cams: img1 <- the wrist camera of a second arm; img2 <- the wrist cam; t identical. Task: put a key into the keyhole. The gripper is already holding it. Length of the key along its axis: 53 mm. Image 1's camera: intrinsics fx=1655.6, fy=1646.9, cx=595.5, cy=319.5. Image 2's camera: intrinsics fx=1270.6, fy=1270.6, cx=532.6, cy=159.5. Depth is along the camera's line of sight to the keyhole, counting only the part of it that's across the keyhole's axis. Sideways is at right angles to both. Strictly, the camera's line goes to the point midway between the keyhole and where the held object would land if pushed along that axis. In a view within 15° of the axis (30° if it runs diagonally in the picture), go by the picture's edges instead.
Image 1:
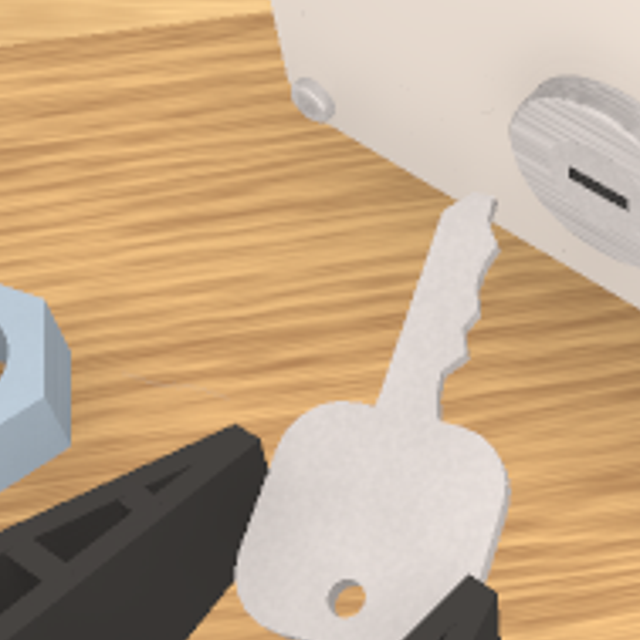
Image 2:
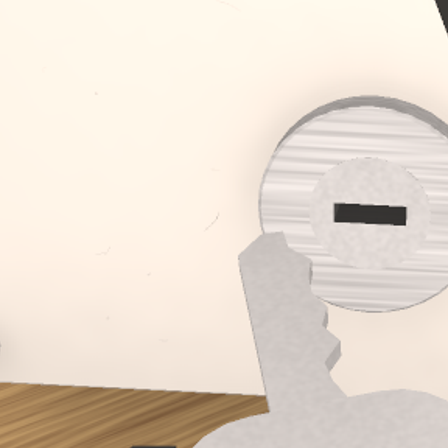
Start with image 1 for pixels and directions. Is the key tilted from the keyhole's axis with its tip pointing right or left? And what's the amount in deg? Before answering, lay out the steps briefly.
Tip at (485, 197)
50 mm back along its center line: (342, 624)
If it were straight, that would be at (180, 525)
The difference has a component of 188.0 px right
At about 9.89 px/mm, that's 188.0 / 9.89 = 19.0 mm
Its back end leans asin(19.0 / 50) = 22° that way, so its tip points left
Answer: 22° left
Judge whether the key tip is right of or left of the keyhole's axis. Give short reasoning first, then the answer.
Tip at (485, 197), keyhole at (598, 188)
Gap along the axis ≈ 8.6 mm
Pushed straight in, it lands at (531, 149)
Its miss has a component of 75.8 px left
Scale that way ≈ 8.77 px/mm
Offset = 75.8 / 8.77 = 8.6 mm
Answer: left
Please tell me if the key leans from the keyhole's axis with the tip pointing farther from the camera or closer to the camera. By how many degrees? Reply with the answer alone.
3° closer
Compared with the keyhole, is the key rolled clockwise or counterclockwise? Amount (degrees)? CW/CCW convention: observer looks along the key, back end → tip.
3° counterclockwise
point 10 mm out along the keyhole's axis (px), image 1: (546, 246)
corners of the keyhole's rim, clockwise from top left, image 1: (568, 164), (628, 199), (628, 212), (568, 177)
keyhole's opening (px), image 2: (369, 214)
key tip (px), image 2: (272, 240)
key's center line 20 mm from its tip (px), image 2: (303, 363)
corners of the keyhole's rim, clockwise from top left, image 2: (333, 202), (406, 206), (406, 225), (333, 221)
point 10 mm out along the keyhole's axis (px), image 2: (358, 251)
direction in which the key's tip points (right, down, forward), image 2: [-0.31, -0.54, 0.78]
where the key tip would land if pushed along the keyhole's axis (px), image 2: (287, 208)
